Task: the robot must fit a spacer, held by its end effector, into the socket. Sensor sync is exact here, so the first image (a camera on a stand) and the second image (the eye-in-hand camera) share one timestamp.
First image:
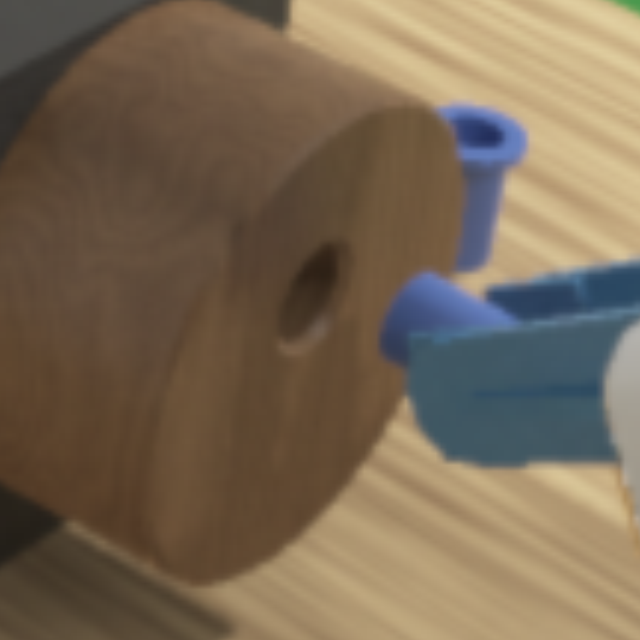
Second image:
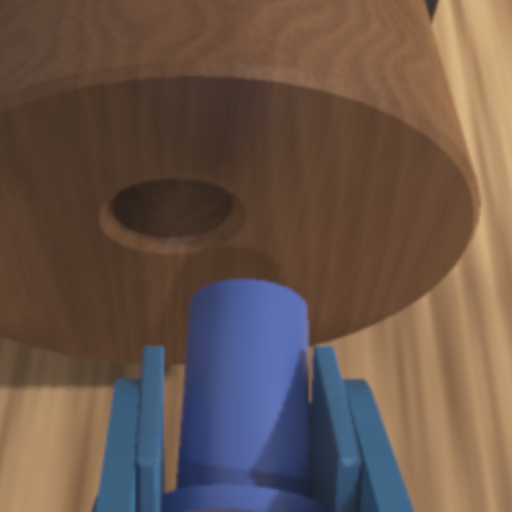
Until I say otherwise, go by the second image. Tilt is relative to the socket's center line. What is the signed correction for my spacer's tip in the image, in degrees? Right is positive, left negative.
-6°
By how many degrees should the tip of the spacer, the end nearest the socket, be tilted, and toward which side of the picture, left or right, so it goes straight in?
6° to the left
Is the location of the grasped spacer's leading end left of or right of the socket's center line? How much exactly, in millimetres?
Right, 9 mm
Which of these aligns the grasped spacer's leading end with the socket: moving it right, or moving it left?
Left
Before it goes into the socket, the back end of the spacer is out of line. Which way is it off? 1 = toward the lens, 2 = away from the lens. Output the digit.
1
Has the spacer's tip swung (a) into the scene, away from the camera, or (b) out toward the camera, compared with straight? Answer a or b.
a
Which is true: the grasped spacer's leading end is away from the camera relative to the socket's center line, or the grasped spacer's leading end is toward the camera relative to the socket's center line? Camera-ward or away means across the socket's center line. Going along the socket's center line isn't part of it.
Away
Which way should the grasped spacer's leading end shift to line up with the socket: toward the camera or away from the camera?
Toward
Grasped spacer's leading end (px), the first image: (411, 318)
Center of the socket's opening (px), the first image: (315, 297)
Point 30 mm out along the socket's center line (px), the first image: (492, 387)
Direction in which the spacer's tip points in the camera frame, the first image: [-0.69, -0.46, 0.55]
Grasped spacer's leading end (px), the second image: (248, 308)
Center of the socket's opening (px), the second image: (172, 218)
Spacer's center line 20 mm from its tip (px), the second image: (243, 495)
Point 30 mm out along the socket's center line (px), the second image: (177, 485)
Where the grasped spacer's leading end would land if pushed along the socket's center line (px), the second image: (241, 225)
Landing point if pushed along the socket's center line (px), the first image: (348, 286)
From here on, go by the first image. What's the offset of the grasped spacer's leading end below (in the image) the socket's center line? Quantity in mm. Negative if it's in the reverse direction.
-3
